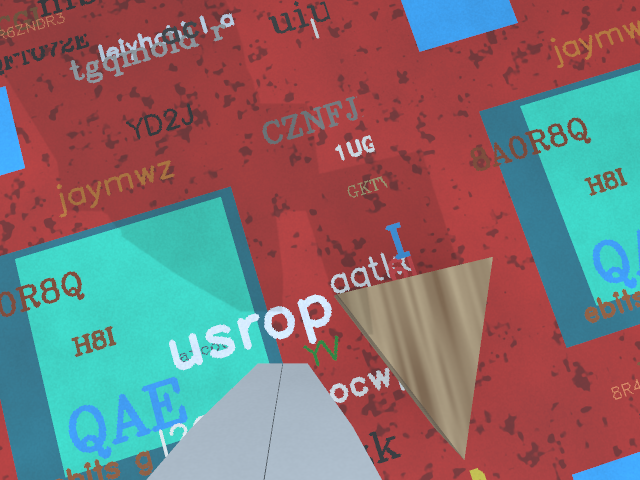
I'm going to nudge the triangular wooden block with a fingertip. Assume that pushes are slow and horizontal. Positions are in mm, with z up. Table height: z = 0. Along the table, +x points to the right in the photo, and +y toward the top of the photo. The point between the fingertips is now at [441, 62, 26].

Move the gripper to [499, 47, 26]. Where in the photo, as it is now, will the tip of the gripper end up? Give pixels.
[485, 438]

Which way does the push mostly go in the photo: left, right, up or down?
right

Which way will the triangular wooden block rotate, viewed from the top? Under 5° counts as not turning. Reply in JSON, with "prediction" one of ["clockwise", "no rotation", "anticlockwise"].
{"prediction": "anticlockwise"}
